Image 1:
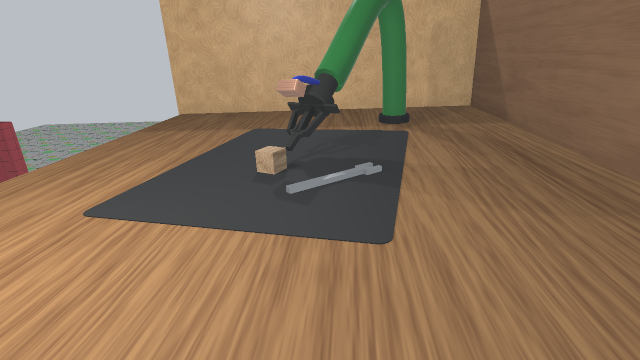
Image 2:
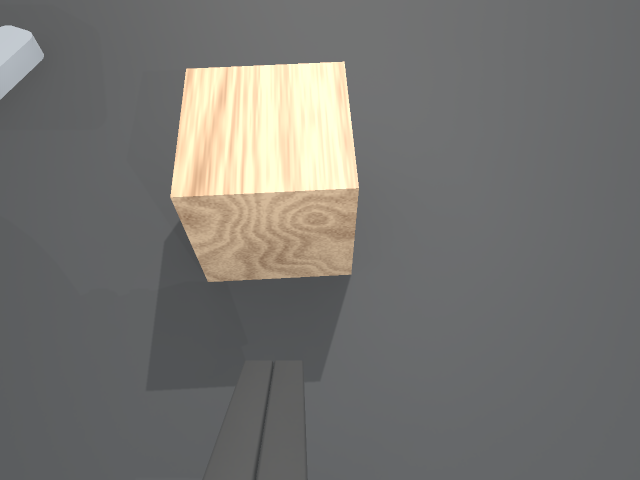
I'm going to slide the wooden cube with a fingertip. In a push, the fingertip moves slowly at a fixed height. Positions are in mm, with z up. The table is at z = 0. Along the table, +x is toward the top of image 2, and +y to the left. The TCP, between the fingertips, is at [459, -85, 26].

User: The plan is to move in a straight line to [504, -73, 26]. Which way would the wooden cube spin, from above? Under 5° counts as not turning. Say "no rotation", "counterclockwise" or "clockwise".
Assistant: clockwise

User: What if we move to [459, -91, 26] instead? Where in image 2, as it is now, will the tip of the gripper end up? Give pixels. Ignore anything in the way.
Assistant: [309, 386]

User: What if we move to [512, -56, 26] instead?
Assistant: [168, 170]
